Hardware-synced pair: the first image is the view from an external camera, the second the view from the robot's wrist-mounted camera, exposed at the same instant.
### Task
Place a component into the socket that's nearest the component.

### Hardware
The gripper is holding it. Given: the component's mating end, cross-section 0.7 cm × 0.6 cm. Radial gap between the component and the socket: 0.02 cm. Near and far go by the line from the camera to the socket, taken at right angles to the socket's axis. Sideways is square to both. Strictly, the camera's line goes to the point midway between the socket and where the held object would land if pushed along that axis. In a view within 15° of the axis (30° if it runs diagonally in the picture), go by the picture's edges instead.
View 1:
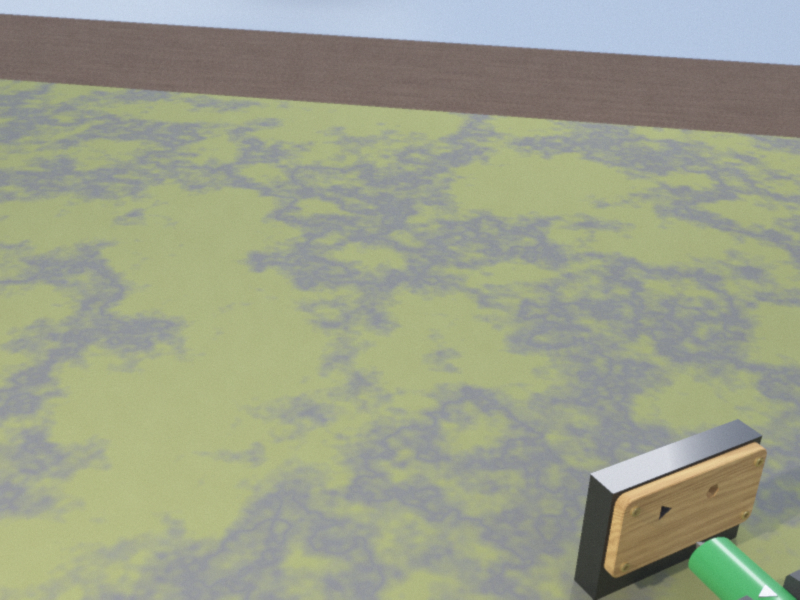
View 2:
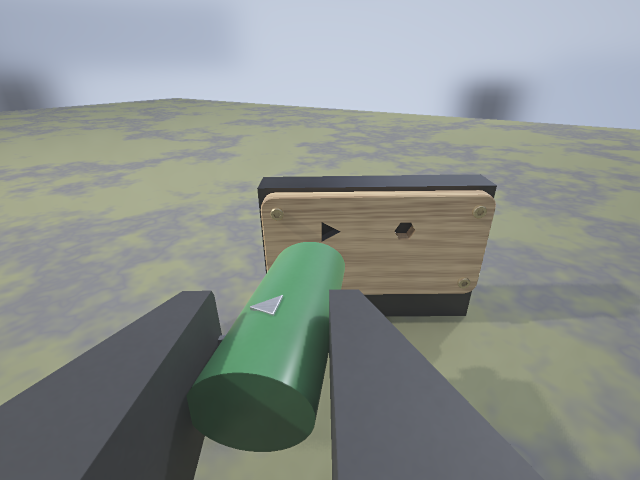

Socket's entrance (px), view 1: (664,511)
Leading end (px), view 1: (700,546)
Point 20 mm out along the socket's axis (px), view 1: (701,543)
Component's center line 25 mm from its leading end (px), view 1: (746,589)
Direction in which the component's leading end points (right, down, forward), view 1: [-0.36, -0.36, 0.86]
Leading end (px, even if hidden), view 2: (312,259)
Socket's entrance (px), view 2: (327,231)
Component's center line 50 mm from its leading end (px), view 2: (250,407)
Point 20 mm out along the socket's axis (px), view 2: (329,262)
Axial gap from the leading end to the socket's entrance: 2.33 cm
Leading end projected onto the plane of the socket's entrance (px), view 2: (314,224)
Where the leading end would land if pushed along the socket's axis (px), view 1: (656,509)
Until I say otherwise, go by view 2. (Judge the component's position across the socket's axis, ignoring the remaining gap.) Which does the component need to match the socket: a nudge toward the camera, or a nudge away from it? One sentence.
It needs a nudge away from the camera.
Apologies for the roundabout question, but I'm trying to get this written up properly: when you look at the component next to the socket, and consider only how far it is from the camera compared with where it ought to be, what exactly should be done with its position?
Move it farther from the camera
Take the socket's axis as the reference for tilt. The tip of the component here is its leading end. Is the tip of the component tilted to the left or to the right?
The tip is tilted to the right.
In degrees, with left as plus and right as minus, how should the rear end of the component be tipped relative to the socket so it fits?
-9°
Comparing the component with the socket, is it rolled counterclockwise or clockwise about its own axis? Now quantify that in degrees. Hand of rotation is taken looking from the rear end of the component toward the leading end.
Counterclockwise, 11°
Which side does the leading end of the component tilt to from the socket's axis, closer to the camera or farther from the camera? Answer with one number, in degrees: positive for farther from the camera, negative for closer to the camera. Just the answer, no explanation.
6
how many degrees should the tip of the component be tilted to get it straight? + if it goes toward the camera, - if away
+6°
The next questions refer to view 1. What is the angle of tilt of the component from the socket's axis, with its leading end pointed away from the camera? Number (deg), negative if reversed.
10
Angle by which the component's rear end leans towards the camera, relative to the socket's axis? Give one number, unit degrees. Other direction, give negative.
10
